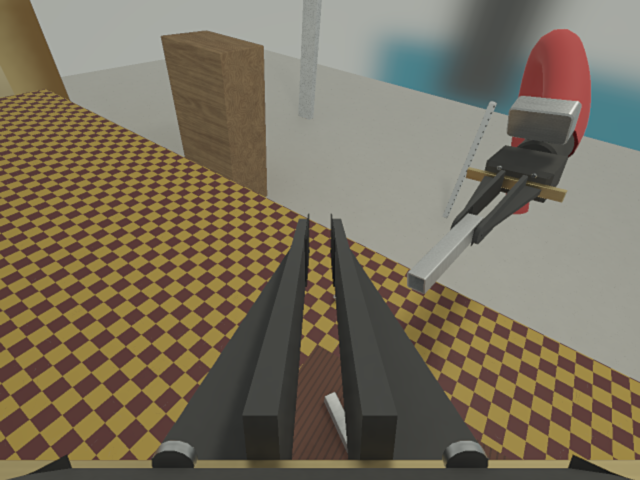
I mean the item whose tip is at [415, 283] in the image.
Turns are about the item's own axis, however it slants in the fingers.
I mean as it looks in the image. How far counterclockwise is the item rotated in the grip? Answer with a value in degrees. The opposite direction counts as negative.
5

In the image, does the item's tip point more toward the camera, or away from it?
Toward

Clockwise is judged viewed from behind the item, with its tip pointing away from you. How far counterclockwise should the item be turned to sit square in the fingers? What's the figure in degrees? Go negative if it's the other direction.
5
